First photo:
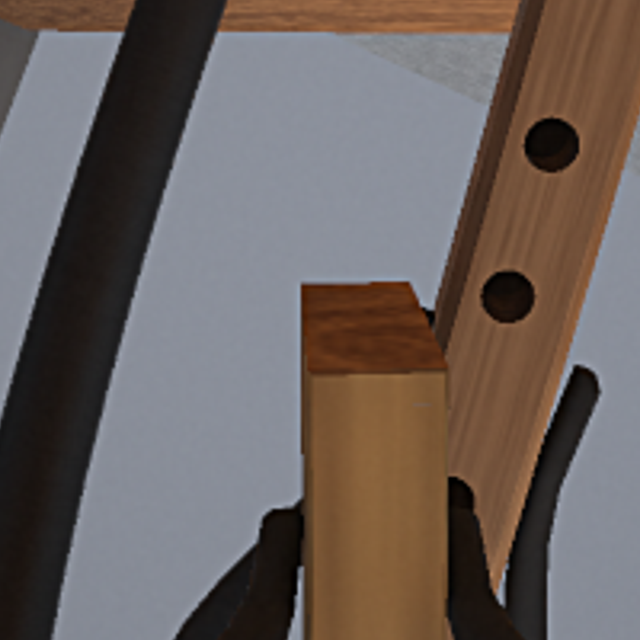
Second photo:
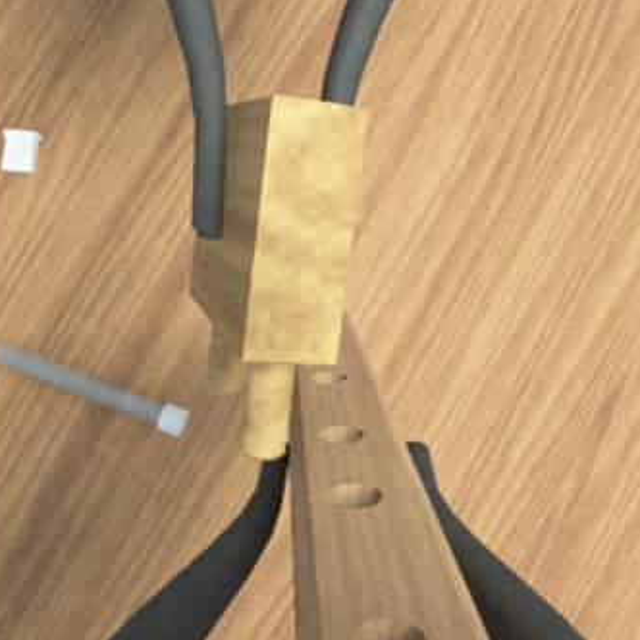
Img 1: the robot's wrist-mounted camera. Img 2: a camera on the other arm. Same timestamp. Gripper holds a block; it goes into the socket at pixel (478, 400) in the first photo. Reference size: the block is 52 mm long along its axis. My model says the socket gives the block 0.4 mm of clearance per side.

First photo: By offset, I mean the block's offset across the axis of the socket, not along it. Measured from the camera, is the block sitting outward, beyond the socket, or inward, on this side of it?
Outward
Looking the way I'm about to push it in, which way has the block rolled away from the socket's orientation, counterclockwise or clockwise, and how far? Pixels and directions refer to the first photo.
Counterclockwise, 15°.
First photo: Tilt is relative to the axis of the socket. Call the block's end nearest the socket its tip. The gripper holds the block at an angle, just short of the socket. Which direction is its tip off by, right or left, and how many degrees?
Left, 8 degrees
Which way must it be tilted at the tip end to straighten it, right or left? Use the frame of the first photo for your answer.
right
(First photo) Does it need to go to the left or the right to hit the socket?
right
